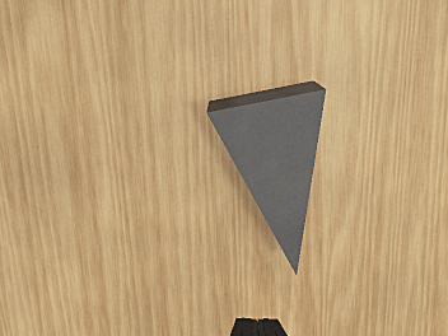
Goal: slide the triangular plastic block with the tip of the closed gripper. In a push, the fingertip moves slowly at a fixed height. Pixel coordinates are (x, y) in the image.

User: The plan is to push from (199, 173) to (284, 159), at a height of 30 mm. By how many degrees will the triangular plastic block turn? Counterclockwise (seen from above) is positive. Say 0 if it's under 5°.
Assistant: 0

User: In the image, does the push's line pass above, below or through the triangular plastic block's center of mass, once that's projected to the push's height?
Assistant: Through it

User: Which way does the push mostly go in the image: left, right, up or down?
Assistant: right
